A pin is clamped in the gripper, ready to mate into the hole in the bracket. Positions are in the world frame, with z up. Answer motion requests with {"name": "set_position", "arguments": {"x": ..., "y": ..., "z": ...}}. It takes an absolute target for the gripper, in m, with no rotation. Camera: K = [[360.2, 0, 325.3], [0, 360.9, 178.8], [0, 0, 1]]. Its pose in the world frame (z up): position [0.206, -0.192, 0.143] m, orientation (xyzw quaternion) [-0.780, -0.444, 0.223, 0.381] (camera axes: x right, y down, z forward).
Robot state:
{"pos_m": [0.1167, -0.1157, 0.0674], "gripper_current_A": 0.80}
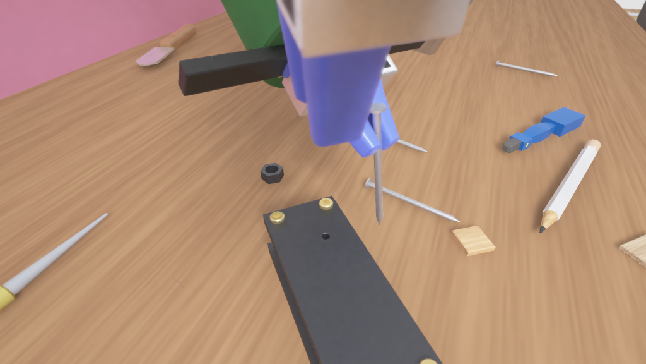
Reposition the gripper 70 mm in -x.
{"name": "set_position", "arguments": {"x": 0.0467, "y": -0.1157, "z": 0.0674}}
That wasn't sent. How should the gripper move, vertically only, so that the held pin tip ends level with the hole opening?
{"name": "set_position", "arguments": {"x": 0.1167, "y": -0.1157, "z": 0.0672}}
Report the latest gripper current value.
0.80 A
